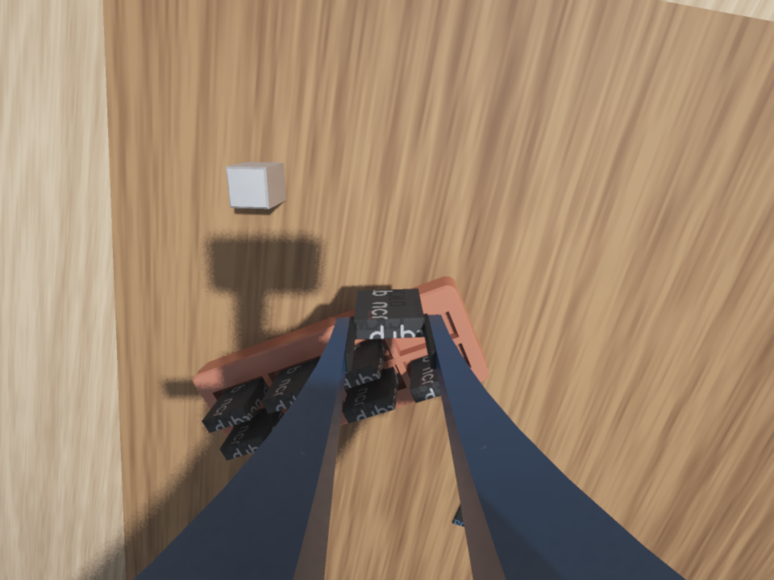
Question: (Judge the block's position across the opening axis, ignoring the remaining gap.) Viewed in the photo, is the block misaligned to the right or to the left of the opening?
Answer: Left
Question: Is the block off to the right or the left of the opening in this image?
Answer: The left
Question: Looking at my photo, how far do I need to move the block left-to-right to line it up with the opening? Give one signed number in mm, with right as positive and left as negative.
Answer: +17 mm
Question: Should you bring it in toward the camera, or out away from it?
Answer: Out away from it
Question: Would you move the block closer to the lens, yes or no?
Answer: No
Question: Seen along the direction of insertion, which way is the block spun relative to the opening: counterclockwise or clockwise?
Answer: It's spun clockwise.
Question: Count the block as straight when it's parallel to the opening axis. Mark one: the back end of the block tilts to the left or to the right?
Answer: right
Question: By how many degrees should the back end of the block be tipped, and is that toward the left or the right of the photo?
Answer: 6°, toward the left.
